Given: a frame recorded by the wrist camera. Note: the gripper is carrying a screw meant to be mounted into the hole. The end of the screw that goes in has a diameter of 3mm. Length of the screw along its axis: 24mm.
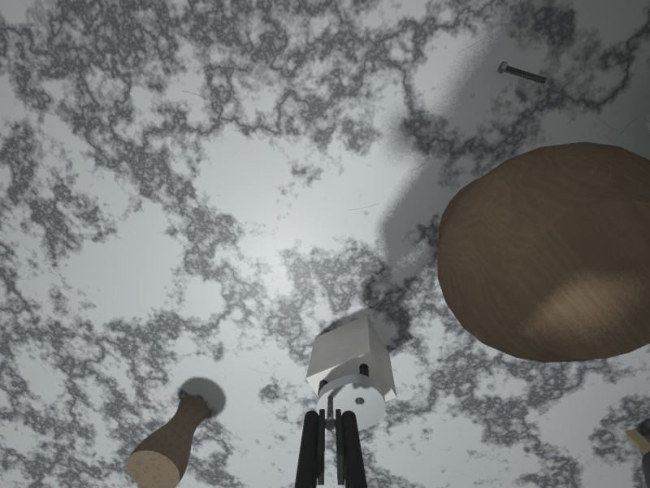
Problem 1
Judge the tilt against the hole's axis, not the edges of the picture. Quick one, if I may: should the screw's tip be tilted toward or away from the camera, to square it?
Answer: Toward
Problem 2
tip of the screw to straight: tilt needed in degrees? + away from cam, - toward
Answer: -17°
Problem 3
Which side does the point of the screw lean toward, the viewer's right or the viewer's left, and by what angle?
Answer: The viewer's left, 4°
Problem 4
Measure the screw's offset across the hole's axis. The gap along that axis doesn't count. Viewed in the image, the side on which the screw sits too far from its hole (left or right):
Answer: Left
